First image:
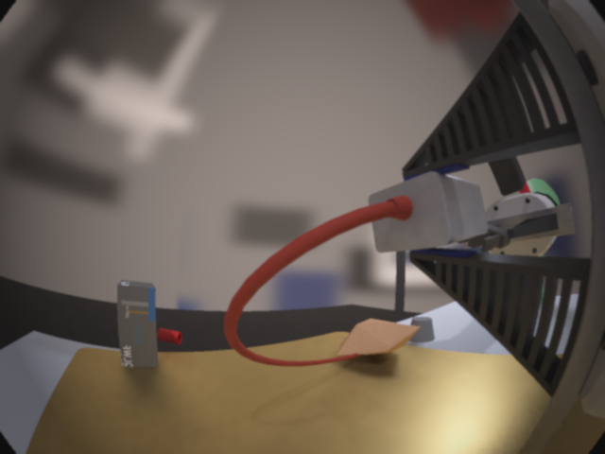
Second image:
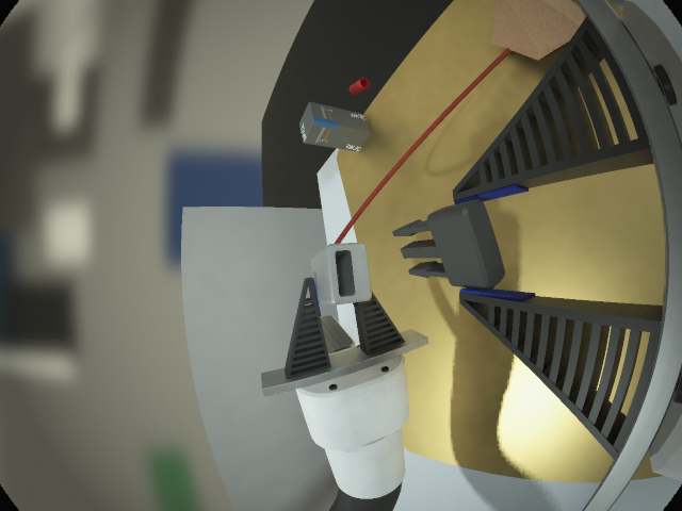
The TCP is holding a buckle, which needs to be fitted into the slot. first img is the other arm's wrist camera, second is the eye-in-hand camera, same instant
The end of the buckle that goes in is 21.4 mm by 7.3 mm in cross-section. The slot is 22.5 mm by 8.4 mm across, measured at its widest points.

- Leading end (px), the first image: (471, 241)
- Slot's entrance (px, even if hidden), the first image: (454, 207)
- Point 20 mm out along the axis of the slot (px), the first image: (469, 207)
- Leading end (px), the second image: (407, 249)
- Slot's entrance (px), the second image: (345, 273)
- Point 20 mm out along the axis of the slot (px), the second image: (360, 269)
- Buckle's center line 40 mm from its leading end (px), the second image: (483, 245)
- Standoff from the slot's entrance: 29.9 mm
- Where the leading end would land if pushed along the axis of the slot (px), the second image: (376, 259)
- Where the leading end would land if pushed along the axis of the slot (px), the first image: (450, 248)
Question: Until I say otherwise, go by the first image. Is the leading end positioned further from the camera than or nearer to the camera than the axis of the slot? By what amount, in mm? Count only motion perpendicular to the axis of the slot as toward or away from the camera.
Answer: Further, 5.4 mm
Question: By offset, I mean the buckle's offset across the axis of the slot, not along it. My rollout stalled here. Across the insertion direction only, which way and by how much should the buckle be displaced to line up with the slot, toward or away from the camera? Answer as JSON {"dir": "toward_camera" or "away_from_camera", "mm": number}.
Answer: {"dir": "toward_camera", "mm": 5.4}
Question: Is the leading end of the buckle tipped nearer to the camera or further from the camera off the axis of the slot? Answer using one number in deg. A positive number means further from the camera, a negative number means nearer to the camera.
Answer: 8
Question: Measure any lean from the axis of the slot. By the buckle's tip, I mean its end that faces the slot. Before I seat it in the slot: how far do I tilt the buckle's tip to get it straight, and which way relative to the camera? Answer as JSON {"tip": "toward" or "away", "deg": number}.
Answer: {"tip": "toward", "deg": 8}
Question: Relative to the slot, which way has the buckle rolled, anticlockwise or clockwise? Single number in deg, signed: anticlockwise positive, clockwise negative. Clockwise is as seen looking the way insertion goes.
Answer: 22
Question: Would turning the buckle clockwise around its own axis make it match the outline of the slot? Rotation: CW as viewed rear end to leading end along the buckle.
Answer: Yes
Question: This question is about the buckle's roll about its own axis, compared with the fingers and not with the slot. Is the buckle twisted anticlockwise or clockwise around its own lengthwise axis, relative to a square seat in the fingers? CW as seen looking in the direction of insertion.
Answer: Anticlockwise
